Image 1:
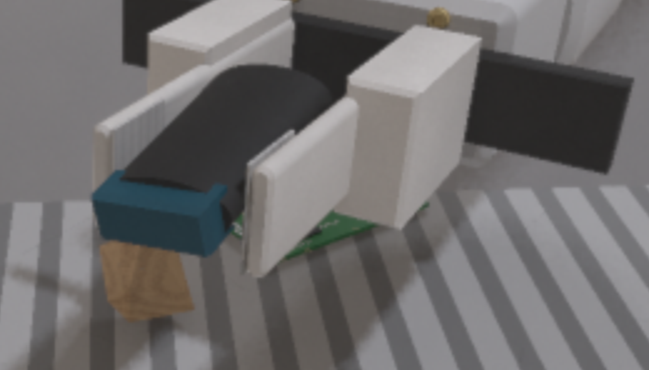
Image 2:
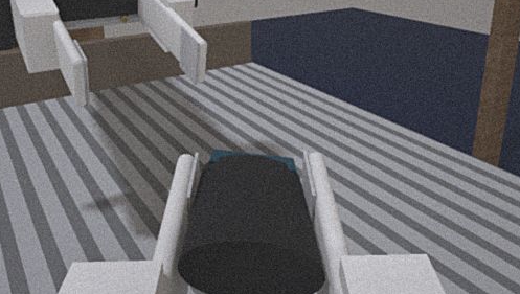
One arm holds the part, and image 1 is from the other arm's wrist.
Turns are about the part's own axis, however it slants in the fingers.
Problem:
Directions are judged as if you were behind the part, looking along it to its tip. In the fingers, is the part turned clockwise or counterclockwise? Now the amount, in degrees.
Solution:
Clockwise, 8 deg
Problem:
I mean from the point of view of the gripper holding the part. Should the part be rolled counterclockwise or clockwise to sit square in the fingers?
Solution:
Counterclockwise
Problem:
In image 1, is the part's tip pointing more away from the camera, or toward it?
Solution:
Toward
